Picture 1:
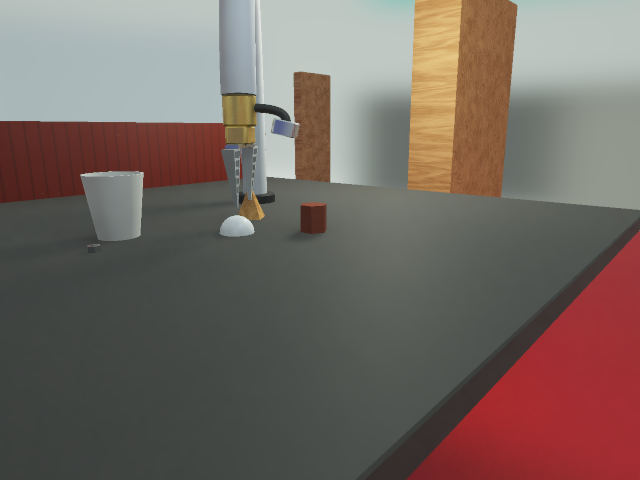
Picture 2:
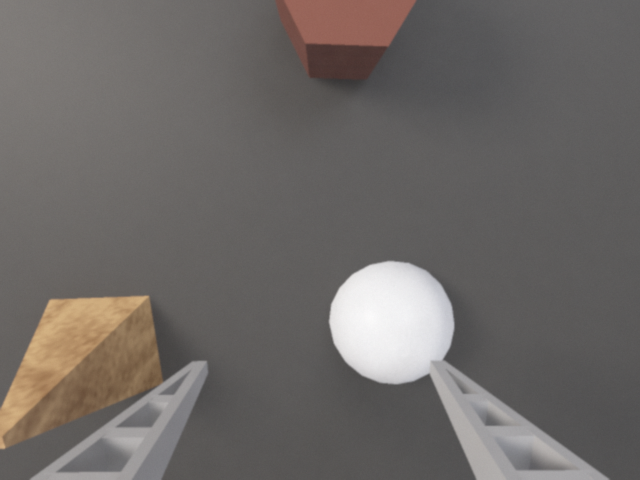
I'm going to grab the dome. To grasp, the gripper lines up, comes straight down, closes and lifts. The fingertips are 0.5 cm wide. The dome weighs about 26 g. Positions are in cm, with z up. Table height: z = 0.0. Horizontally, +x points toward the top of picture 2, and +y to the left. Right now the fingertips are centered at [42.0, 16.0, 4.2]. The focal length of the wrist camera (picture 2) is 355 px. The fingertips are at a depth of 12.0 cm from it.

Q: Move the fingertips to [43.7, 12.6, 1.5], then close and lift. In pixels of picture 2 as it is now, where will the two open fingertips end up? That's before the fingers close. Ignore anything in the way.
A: [309, 288] and [496, 288]

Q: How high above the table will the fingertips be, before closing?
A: 1.5 cm

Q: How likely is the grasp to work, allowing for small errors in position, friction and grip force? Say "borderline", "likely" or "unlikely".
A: unlikely
